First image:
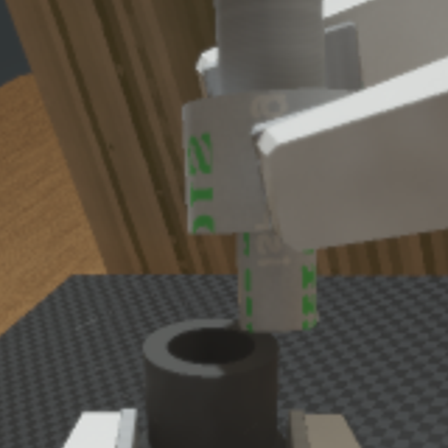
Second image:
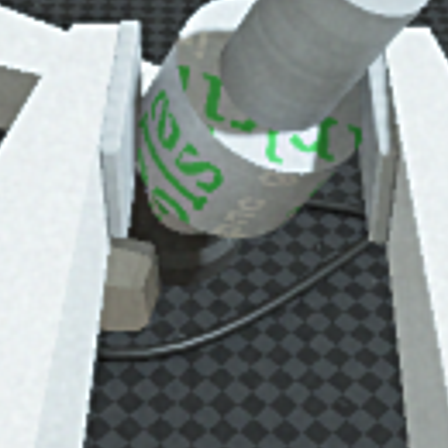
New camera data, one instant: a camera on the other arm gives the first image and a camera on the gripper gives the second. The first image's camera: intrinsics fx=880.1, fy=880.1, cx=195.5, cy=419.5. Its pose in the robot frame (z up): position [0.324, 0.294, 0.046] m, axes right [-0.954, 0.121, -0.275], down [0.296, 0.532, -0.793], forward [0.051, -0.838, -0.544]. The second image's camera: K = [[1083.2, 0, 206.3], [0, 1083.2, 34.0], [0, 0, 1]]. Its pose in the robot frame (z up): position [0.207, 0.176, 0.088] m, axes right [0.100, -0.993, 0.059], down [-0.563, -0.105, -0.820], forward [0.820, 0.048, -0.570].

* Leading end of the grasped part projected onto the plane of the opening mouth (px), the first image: (277, 337)
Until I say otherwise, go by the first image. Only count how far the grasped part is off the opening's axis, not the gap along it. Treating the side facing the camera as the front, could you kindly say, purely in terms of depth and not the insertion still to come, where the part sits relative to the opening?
Behind it
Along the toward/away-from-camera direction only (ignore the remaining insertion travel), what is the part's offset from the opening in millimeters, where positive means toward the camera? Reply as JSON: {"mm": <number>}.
{"mm": -2.8}
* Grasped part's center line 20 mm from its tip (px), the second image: (241, 124)
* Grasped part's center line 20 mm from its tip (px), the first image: (274, 182)
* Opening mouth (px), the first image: (211, 345)
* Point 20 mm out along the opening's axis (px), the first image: (209, 205)
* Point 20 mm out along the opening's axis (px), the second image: (194, 58)
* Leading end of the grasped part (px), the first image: (278, 327)
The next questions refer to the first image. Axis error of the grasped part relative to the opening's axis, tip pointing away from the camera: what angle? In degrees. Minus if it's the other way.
-17
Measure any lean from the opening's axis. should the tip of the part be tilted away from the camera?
yes
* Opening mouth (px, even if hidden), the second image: (184, 144)
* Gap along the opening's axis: 1.7 mm
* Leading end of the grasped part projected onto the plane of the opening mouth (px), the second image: (183, 204)
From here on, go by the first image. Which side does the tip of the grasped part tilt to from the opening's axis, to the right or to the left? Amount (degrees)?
Right, 3°
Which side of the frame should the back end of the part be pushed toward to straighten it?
Right
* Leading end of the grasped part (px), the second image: (184, 198)
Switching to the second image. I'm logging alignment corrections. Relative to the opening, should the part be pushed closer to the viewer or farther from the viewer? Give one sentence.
It should be pushed farther from the viewer.
